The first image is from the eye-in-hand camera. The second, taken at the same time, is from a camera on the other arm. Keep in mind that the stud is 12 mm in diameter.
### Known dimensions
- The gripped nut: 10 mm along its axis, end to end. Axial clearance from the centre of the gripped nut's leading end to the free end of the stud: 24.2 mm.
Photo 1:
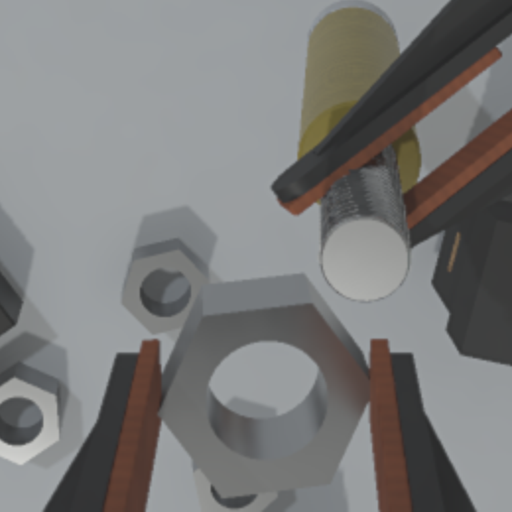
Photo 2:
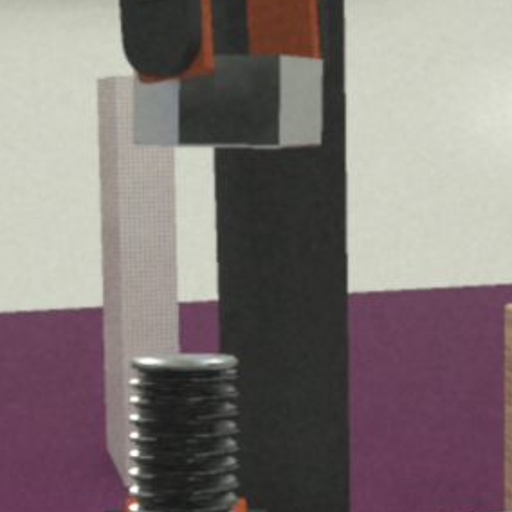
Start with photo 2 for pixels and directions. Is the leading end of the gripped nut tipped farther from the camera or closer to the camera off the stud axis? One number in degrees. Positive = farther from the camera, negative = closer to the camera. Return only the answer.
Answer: +8
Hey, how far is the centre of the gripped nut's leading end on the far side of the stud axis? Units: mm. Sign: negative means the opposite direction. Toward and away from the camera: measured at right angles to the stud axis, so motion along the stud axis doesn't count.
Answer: +11
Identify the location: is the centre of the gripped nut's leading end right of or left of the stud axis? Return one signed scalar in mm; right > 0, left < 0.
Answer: +5
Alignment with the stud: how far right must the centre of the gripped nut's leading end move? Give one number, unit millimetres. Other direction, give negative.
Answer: -5
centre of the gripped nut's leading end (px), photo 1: [261, 363]
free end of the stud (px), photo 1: [365, 260]
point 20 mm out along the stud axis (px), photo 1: [369, 328]
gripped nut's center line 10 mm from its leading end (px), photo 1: [266, 400]
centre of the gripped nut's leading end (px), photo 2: [227, 145]
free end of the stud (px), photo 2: [183, 356]
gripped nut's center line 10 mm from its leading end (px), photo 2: [227, 60]
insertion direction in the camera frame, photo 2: [0.00, 1.00, -0.06]
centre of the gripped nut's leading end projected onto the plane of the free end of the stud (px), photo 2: [227, 350]
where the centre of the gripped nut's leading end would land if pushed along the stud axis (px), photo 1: [272, 276]
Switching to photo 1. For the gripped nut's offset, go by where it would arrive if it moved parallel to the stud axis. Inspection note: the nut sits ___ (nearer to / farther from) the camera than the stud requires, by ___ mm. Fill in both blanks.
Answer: Farther from, 3 mm
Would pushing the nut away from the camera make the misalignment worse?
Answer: Yes
